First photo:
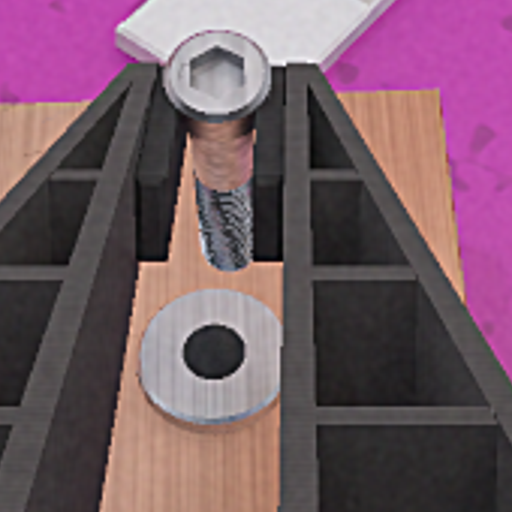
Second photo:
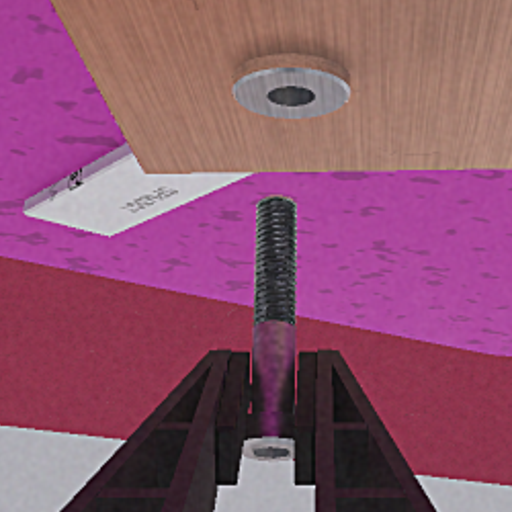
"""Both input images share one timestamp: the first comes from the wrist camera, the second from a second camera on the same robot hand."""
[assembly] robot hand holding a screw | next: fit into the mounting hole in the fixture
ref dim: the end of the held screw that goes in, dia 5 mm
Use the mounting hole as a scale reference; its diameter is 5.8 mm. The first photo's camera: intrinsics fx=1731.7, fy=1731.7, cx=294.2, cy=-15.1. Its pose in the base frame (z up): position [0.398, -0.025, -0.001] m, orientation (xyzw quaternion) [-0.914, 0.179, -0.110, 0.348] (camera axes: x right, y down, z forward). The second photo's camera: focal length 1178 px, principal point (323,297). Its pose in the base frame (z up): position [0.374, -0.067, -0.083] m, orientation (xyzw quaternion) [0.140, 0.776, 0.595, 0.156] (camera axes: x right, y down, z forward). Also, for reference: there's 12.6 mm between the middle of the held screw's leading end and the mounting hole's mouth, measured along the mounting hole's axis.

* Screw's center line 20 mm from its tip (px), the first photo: (222,139)

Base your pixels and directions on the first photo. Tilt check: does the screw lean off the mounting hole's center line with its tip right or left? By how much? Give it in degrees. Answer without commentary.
0.7° right
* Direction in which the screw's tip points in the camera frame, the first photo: [0.00, 0.54, 0.84]
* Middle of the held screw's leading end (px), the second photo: (276,204)

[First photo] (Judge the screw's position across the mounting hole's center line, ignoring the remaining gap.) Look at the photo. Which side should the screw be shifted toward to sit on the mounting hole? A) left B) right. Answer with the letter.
A

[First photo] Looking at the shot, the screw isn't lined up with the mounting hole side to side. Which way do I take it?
Left
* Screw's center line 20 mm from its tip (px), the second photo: (273,362)
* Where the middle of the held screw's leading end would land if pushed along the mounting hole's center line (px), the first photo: (233,324)

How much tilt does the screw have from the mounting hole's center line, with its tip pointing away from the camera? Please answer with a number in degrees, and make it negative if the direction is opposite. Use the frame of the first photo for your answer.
+9.8
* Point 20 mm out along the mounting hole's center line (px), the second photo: (290,257)
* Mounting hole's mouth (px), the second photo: (291,96)
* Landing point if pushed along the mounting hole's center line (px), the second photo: (277,106)
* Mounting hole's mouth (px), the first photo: (214,351)
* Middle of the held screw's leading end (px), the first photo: (229,247)

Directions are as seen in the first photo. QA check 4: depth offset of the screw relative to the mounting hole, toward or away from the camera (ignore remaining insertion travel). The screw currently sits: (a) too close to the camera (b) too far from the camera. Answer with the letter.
b

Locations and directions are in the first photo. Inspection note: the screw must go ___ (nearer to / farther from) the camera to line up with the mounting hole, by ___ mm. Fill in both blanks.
Nearer to, 2.7 mm
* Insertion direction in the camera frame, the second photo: [0.00, -0.97, 0.25]
